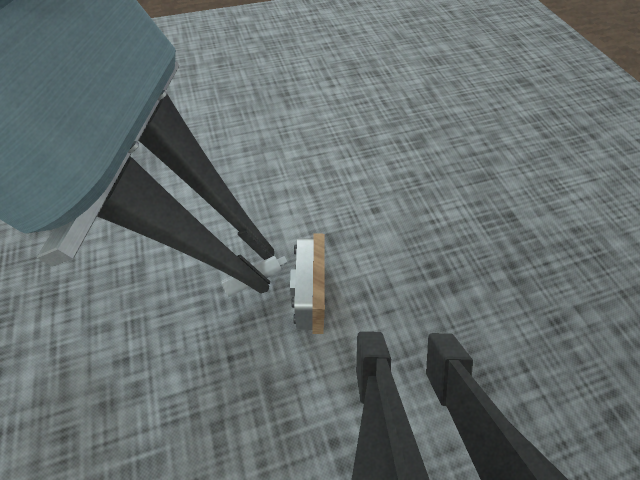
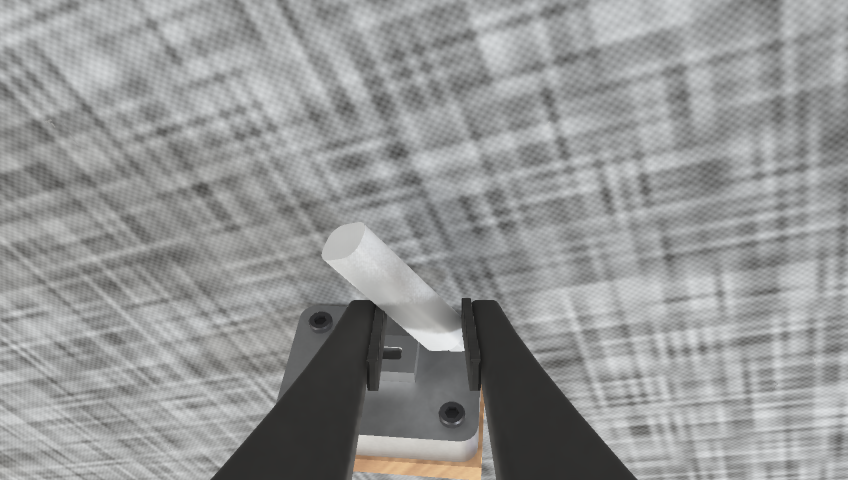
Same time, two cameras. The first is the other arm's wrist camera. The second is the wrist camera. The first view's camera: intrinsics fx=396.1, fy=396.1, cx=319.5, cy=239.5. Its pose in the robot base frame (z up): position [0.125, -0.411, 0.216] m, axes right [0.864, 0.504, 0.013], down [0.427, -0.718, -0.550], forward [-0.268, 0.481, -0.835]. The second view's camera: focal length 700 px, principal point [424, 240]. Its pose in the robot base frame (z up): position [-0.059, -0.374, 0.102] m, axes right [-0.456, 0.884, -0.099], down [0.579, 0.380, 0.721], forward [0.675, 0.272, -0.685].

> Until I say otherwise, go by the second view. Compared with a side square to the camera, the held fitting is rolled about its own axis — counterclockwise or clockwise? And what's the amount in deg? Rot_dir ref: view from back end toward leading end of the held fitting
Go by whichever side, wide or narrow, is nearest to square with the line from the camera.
counterclockwise, 33.2°

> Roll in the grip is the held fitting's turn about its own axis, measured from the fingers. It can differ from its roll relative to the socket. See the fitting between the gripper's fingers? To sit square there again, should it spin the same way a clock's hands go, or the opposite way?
It should spin the opposite way to a clock's hands, by 21.4°.

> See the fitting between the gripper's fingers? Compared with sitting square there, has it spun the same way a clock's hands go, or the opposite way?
It has spun the same way as a clock's hands, by 21.4°.

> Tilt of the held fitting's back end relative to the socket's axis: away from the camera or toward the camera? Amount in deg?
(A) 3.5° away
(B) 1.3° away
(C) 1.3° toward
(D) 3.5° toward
A

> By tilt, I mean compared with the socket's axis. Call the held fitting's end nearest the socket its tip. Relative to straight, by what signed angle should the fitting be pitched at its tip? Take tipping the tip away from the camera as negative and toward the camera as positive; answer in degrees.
-3.5°

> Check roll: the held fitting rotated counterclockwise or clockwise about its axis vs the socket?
clockwise

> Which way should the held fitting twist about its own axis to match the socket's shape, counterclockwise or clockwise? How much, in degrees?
counterclockwise, 15.4°

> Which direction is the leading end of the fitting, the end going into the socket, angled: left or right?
right

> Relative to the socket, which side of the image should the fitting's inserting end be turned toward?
Left

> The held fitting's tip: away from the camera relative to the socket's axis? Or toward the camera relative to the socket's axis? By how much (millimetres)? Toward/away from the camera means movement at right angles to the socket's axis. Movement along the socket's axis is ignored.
toward, 2.4 mm

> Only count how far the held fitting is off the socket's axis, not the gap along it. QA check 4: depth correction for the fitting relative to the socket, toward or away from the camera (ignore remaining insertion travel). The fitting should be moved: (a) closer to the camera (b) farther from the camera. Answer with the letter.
b

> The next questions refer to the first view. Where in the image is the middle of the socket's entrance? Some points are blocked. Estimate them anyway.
[290, 282]

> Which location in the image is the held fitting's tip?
[285, 259]

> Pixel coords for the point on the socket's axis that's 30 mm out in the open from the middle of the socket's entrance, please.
[237, 281]

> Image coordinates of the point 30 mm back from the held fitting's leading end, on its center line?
[238, 282]

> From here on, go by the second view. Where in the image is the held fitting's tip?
[459, 346]

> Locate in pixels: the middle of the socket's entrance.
[390, 353]

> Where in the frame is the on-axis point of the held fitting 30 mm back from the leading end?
[372, 267]

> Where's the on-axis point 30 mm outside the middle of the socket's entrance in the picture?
[376, 260]

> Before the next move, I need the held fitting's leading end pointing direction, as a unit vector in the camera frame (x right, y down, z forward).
[0.57, 0.58, 0.58]

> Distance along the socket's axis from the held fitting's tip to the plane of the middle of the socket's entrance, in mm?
3.6 mm

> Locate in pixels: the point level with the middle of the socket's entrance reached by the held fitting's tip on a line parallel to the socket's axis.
[459, 356]

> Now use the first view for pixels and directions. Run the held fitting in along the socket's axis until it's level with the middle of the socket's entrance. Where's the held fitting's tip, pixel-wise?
[291, 259]

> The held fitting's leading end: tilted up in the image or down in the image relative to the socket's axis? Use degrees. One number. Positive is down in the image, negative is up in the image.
-26.4

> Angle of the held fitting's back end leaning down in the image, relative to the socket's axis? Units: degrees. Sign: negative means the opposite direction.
26.4
